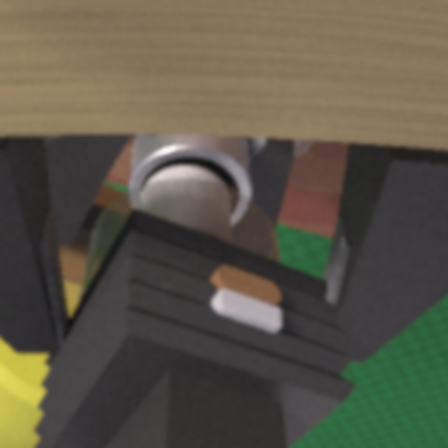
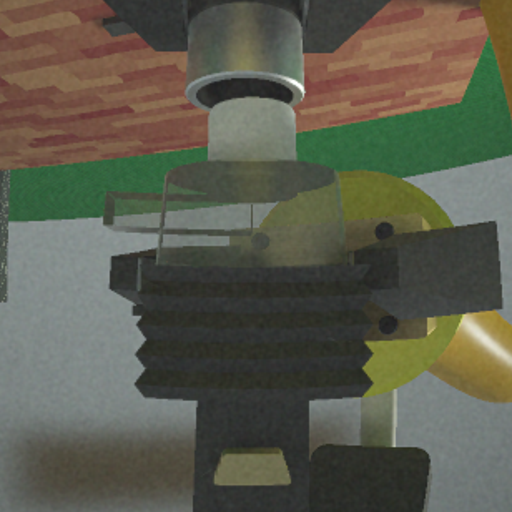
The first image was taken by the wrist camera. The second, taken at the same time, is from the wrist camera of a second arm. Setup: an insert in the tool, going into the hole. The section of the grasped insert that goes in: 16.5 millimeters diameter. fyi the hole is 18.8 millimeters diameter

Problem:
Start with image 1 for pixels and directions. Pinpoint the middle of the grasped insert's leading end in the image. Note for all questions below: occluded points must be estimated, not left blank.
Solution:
(185, 199)
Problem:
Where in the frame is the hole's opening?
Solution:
(190, 195)
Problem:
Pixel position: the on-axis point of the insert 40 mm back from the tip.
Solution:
(181, 376)
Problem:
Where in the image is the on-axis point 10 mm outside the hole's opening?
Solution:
(189, 231)
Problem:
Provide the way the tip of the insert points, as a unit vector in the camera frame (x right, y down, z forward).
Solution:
[0.04, -0.80, 0.60]
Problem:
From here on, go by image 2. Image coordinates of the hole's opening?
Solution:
(244, 97)
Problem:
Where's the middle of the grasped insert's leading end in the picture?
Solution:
(252, 112)
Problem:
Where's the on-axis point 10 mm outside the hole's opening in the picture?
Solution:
(244, 147)
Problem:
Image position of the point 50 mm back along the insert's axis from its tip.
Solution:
(250, 380)
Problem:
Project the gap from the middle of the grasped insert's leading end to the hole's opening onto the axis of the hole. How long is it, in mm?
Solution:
2.8 mm
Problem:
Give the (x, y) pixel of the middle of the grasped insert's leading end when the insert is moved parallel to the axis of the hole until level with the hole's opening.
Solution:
(252, 98)
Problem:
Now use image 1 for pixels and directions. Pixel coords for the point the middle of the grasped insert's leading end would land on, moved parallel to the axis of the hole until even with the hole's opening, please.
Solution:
(185, 189)
